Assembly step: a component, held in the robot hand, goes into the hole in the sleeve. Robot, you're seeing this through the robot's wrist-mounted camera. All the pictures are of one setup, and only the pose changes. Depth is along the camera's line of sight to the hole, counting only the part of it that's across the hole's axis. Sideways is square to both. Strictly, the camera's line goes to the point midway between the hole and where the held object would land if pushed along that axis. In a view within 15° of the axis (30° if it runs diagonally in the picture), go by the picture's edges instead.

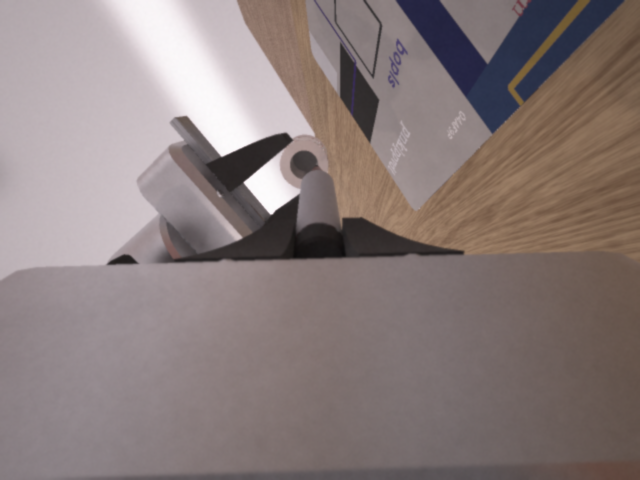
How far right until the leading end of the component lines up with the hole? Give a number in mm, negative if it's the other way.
-7

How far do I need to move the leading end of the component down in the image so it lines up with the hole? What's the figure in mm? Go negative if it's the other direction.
0

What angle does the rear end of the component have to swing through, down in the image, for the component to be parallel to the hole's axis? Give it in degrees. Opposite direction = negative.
-9

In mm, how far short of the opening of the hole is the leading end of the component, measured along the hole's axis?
Can't tell exactly from nearly end-on: probably 0 to 8 mm. A look from the side would settle it.

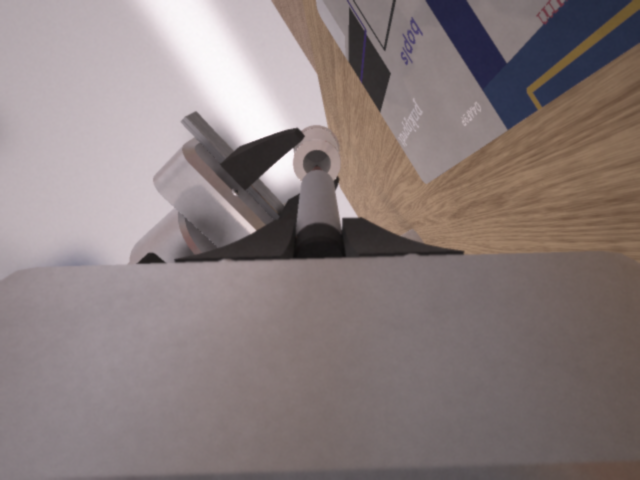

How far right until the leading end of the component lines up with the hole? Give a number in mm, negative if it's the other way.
0

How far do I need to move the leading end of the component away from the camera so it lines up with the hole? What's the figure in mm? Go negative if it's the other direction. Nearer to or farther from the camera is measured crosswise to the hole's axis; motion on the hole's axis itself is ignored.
0

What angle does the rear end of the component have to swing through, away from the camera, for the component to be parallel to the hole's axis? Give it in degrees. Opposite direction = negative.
0
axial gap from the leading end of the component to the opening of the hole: 5 mm

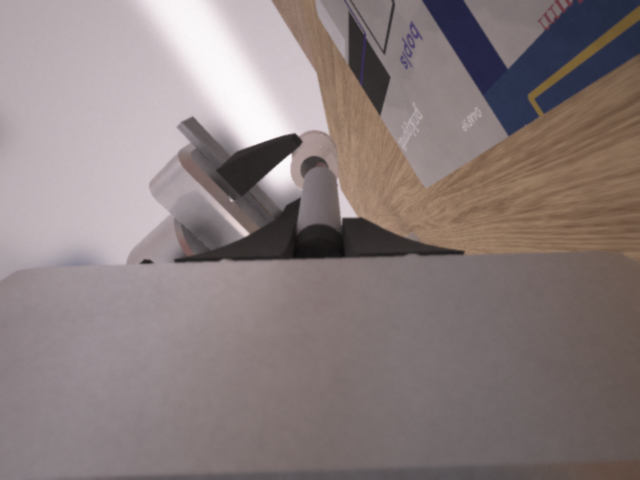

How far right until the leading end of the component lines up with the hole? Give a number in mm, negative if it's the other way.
-3

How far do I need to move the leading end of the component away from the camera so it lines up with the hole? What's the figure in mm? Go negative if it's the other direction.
+5

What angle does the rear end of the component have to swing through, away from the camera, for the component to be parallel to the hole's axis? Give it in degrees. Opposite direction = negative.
-2
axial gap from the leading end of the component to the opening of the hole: 0 mm

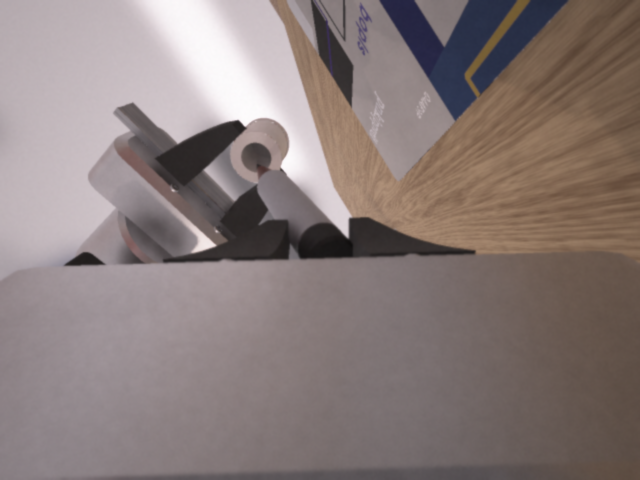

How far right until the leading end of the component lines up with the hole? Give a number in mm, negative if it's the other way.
-3

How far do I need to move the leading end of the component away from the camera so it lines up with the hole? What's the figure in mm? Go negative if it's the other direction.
-3
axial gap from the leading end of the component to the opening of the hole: 1 mm

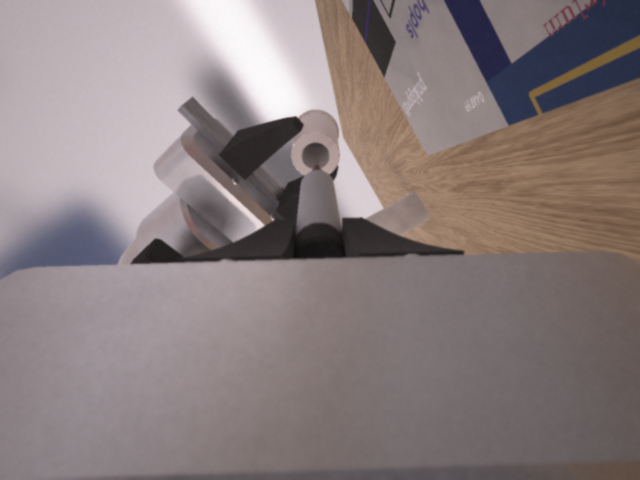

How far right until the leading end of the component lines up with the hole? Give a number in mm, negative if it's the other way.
-1

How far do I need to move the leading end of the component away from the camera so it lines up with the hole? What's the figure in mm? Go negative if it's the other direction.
-3

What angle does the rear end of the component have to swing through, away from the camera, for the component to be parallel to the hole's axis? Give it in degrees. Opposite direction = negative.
+9
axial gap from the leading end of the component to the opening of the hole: 8 mm

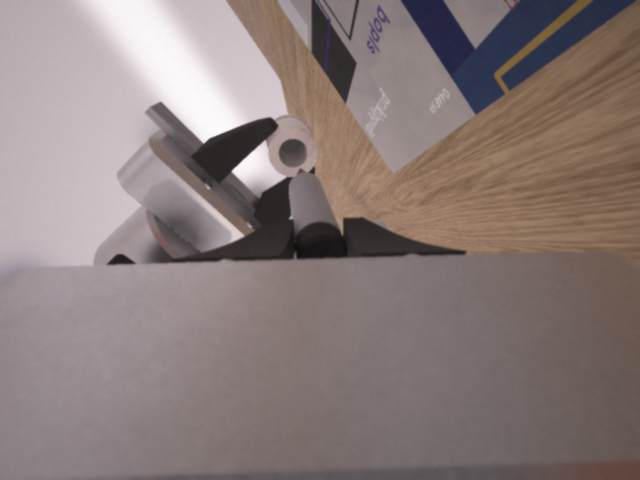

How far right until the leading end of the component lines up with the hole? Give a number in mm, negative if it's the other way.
-2

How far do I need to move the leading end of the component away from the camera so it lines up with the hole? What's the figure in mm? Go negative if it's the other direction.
-8

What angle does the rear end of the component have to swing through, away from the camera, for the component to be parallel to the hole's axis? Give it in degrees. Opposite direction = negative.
+2

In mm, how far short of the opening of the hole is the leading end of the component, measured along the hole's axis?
Can't tell exactly from nearly end-on: probably 0 to 11 mm. A look from the side would settle it.

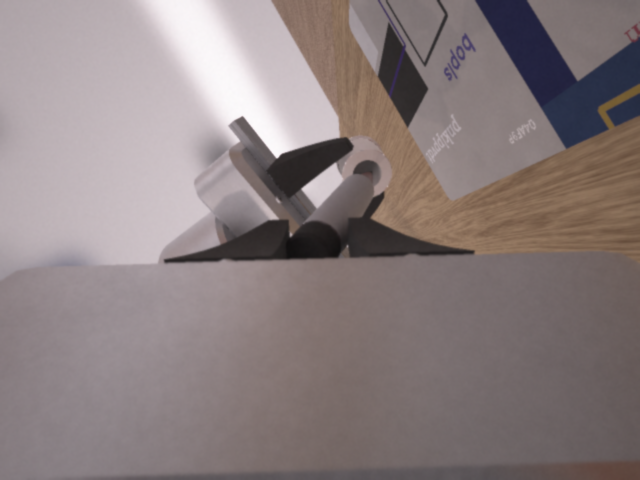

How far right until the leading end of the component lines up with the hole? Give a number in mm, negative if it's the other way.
-3

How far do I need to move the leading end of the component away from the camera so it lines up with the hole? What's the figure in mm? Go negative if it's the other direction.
+1
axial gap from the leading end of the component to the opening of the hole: 2 mm

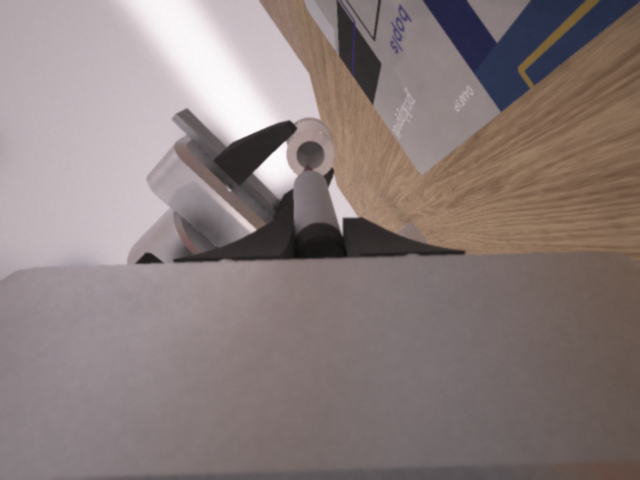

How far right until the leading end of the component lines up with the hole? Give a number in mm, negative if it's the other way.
+2

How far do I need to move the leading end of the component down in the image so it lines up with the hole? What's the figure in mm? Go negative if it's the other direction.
-5

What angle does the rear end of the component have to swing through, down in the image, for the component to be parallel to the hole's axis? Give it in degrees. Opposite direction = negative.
0

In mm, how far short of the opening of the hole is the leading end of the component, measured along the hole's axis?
Can't tell exactly from nearly end-on: probably 0 to 11 mm. A look from the side would settle it.
